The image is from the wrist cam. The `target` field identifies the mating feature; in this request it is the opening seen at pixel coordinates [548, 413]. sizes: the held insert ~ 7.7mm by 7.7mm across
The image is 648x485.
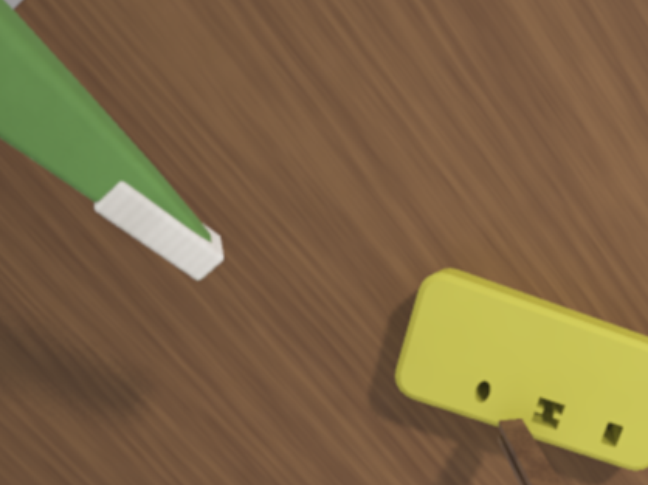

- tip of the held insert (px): (510, 430)
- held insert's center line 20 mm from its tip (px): (524, 457)
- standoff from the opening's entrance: 1.6 mm
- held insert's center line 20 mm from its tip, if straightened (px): (506, 450)
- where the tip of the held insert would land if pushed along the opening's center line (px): (510, 428)

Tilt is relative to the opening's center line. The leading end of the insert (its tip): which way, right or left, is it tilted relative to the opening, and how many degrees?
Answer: Left, 16°

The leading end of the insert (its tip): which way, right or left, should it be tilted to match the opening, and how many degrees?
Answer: Right, 16°

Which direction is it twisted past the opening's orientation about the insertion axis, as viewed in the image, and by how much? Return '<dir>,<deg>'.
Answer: counterclockwise,19

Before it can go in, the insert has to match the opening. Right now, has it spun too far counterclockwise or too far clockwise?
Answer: counterclockwise

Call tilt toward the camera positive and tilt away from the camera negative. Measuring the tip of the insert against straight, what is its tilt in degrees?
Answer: +6°

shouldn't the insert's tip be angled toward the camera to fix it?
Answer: no

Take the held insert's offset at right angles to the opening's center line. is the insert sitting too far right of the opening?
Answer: no

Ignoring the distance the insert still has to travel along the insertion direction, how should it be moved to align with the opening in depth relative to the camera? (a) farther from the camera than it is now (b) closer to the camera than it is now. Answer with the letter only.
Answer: b

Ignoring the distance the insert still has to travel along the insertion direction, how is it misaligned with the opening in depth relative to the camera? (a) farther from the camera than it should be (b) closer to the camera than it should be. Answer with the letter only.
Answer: a
